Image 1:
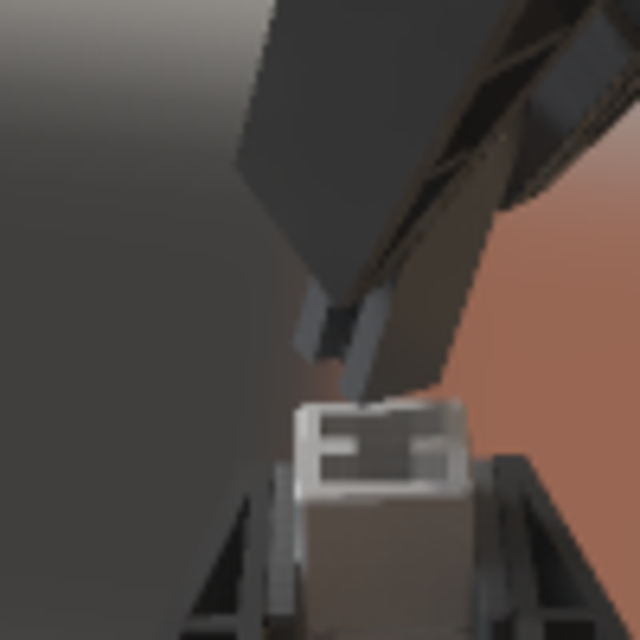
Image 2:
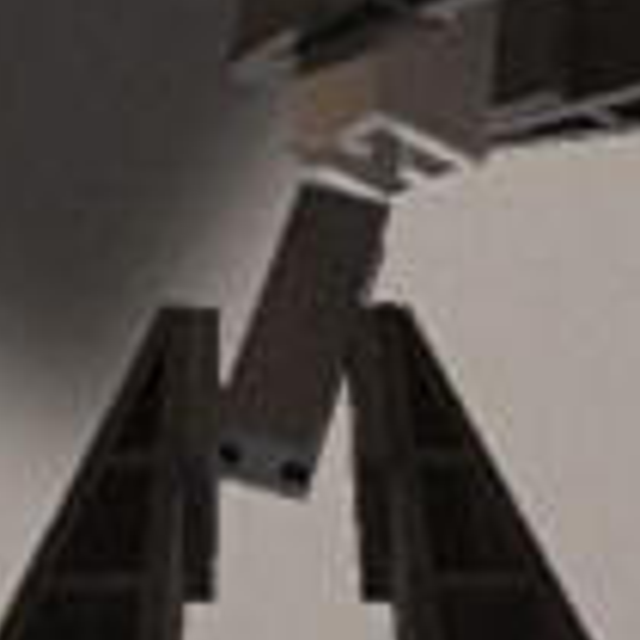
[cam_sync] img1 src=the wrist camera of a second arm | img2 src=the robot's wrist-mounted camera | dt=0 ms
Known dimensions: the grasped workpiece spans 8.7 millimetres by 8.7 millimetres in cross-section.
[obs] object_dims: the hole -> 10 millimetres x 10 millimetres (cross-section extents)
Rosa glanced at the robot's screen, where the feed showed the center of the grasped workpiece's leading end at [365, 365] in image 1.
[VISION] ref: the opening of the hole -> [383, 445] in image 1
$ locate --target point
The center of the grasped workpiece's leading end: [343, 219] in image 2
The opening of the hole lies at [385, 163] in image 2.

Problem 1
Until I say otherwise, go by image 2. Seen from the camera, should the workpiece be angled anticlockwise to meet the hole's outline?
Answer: No

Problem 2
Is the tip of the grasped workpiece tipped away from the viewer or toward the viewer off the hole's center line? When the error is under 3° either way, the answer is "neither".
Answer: away

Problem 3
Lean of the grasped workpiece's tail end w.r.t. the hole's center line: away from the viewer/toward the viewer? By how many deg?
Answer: toward, 13°

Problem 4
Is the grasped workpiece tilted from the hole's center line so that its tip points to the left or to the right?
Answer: right

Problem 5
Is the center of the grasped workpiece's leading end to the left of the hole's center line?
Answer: yes

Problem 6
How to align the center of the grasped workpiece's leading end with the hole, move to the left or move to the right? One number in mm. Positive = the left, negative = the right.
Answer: -3

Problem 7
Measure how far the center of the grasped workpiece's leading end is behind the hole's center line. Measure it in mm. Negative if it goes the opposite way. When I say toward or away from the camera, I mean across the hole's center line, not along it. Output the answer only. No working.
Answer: 6

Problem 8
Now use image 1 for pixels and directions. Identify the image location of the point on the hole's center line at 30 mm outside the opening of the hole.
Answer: [373, 96]

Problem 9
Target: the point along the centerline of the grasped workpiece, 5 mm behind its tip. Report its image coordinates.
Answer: [381, 315]

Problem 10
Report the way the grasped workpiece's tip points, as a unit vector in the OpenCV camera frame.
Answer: [-0.23, 0.83, 0.51]

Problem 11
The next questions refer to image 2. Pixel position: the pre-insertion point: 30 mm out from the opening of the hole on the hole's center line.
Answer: [354, 481]

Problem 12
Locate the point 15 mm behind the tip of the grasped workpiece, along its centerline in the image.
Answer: [299, 348]

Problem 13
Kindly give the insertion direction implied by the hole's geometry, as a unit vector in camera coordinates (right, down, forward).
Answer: [0.13, -0.87, 0.47]

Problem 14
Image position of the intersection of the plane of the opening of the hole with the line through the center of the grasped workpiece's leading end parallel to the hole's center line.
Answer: [346, 188]

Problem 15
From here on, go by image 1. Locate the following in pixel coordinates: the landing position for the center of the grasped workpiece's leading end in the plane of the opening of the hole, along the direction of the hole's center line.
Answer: [366, 399]
